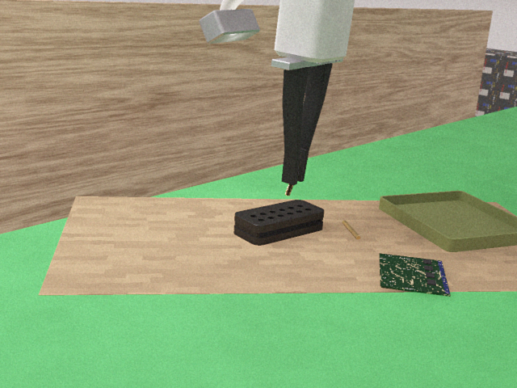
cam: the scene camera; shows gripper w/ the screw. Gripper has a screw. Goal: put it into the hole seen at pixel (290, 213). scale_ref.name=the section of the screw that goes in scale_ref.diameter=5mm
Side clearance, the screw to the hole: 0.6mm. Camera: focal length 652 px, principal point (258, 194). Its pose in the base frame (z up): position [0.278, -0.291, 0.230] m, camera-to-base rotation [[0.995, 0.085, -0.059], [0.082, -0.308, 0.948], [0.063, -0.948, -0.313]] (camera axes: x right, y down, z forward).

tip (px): (287, 194)
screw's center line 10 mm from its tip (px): (290, 185)
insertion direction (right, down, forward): [-0.06, 0.95, 0.31]
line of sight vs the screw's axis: 64°
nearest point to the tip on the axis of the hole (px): (291, 194)
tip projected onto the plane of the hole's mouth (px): (285, 213)
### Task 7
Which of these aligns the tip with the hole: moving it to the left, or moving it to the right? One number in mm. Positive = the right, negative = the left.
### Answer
4.0
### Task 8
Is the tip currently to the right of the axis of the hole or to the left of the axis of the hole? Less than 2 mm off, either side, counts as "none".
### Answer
left
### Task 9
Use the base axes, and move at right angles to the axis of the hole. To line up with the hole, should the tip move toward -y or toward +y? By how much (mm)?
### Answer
Can't tell exactly from this view: somewhere between 3.0 mm -y and 9.0 mm +y. I'd look again from closer, or from another side.
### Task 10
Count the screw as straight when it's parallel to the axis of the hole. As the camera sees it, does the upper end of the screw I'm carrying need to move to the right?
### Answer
No
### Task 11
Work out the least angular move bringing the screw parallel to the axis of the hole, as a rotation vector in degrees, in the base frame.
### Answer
[-8, -15, 0]
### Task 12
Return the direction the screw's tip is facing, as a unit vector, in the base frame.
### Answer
[-0.26, 0.14, -0.96]
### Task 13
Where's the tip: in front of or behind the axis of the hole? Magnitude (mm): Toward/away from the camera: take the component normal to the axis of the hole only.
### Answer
Hard to tell from this view: probably between 5.0 mm in front and 7.0 mm behind. I'd look again from closer, or from another side.
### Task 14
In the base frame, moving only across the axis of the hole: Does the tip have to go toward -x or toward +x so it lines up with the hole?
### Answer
+x
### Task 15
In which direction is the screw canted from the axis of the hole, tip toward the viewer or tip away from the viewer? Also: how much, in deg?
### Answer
Can't tell exactly from this view: somewhere between 9° toward and 38° away. A closer look or another angle would help.
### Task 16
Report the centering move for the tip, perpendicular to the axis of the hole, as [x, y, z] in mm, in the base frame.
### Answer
[4.0, 1.9, 0.0]
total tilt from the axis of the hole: 17°
